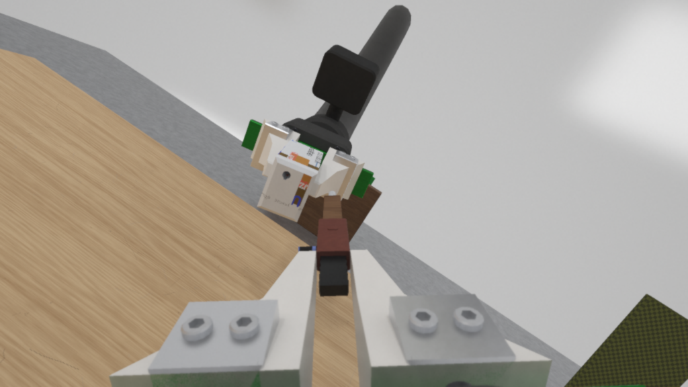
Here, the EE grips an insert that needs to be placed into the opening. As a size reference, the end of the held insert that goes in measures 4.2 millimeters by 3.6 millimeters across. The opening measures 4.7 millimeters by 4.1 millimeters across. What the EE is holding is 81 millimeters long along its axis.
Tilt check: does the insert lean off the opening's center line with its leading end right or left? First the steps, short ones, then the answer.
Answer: Leading end at x=332, y=193
50 mm back along its center line: x=333, y=239
If it were straight, that would be at x=327, y=237
The difference has a component of 5.6 px right
At about 2.75 px/mm, that's 5.6 / 2.75 = 2.0 mm
Its tail end leans asin(2.0 / 50) = 2° that way, so its leading end points left
Answer: left
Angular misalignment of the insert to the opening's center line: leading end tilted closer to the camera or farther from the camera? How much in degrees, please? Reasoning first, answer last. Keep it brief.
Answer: Leading end at x=332, y=193
50 mm back along its center line: x=333, y=239
If it were straight, that would be at x=327, y=237
The difference has a component of 0.1 px farther from the camera
At about 2.53 px/mm, that's 0.1 / 2.53 = 0.0 mm
Its tail end leans asin(0.0 / 50) = 0° that way
Answer: 0°
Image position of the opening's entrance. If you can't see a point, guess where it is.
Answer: x=286, y=175
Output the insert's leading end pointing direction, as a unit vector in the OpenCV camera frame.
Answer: [-0.04, -0.33, 0.94]
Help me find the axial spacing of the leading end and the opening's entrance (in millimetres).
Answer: 1.9 mm
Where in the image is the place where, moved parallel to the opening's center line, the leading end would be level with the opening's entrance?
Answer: x=332, y=192
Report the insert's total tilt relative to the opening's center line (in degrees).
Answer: 2°
